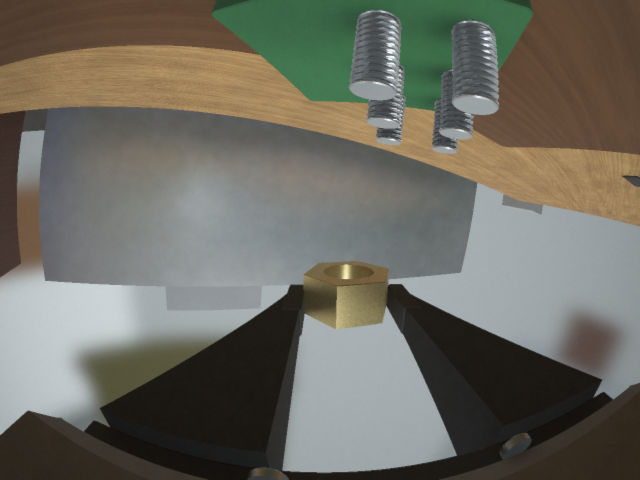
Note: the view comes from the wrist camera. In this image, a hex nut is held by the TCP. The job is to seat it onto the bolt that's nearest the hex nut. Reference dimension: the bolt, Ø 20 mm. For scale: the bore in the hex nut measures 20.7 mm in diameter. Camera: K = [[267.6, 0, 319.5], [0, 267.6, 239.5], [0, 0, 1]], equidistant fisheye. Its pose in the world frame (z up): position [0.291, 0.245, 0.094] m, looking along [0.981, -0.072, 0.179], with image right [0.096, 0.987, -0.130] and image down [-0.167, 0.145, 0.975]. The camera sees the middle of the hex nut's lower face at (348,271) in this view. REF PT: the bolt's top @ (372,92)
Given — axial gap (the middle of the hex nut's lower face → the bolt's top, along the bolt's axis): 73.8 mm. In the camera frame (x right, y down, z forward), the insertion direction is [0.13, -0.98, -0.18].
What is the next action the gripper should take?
Tilt the hex nut's rear end 7.3° left, pivoting on its leading end. Then slide it straight on.

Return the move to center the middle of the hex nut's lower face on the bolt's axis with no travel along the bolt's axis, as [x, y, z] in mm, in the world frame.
[0.1, 0.0, 0.0]

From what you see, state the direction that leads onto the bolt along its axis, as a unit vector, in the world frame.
[0.00, 0.00, -1.00]

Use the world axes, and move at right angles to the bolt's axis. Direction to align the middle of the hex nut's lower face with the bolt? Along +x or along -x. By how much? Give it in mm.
0 mm

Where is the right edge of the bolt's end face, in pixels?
(395,95)

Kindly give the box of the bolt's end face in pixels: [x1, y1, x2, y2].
[350, 82, 395, 100]

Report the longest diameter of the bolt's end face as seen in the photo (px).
45 px

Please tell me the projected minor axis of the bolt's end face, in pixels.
16 px

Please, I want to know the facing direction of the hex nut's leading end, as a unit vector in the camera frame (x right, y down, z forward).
[0.00, -0.99, -0.17]

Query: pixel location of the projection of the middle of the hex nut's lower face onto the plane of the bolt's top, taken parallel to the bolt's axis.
(372,92)

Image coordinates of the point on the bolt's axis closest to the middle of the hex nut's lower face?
(348,271)
